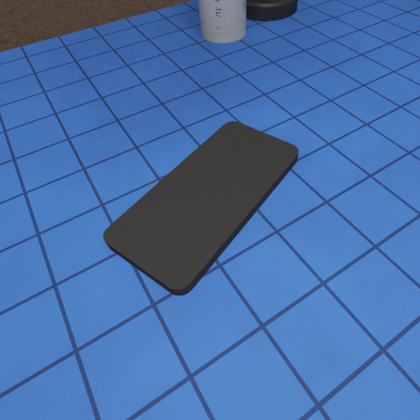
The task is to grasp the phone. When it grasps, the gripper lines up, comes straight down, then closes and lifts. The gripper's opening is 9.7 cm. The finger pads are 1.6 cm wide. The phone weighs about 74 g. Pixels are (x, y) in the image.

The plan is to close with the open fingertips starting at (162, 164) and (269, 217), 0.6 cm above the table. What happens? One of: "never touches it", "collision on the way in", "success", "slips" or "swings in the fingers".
success
